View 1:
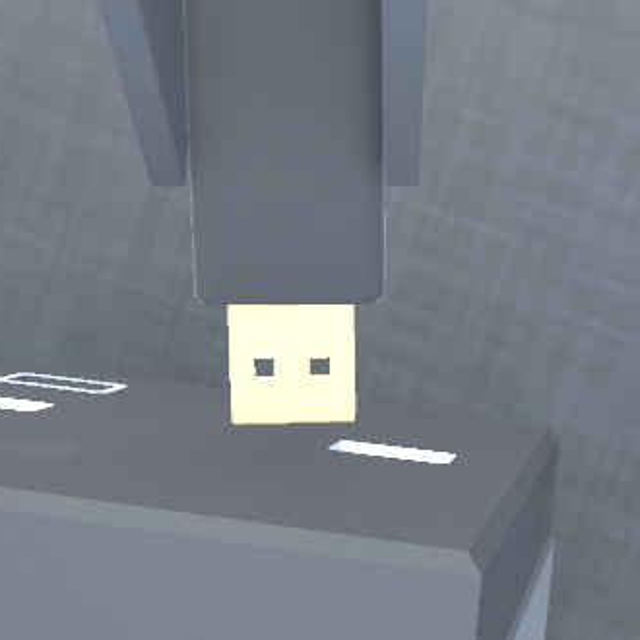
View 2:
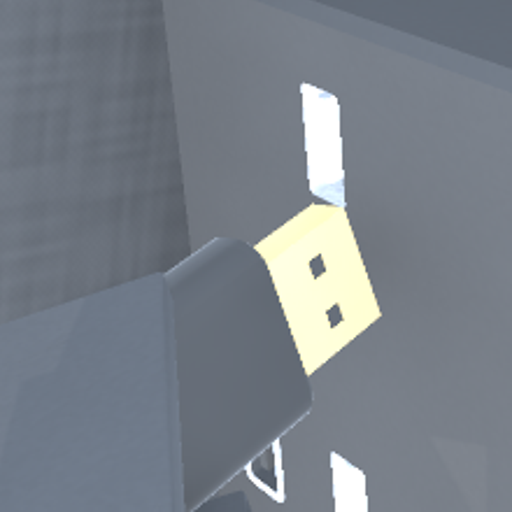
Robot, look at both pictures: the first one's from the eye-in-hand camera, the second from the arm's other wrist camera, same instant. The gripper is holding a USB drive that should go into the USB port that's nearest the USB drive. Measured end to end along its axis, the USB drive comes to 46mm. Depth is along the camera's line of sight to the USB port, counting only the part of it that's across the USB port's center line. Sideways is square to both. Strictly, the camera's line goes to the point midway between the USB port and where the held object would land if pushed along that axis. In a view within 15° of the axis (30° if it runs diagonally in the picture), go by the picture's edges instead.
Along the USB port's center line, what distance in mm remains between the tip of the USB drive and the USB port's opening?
4 mm

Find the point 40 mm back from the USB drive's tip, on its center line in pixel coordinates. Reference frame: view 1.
(284, 5)

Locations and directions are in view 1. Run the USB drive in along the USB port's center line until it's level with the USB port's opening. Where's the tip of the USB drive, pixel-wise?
(292, 453)

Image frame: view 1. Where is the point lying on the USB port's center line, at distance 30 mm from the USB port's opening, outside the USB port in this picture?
(417, 163)

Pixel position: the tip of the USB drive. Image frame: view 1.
(295, 417)

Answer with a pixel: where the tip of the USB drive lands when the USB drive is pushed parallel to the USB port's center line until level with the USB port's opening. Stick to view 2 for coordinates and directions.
(373, 244)

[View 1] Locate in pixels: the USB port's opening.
(392, 451)

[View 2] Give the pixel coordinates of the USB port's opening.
(323, 145)

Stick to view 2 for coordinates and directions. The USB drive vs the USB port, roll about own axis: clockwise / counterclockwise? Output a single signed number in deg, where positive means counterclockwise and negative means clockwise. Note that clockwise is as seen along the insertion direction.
15

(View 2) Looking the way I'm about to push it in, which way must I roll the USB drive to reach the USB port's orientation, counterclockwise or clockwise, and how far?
Clockwise, 15°.

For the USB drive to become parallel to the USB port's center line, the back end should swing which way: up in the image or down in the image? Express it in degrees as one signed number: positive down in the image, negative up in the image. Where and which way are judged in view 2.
-7

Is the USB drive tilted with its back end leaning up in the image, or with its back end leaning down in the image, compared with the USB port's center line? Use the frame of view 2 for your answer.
down

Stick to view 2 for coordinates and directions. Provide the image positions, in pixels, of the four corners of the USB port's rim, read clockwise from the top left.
(301, 81), (337, 96), (345, 210), (309, 192)

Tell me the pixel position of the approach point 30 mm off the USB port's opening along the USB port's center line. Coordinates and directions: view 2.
(79, 264)

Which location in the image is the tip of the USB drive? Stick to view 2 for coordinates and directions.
(347, 258)

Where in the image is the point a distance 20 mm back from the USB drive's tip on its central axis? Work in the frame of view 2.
(205, 368)

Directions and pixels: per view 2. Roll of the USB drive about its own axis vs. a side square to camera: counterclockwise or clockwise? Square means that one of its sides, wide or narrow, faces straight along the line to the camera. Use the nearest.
clockwise
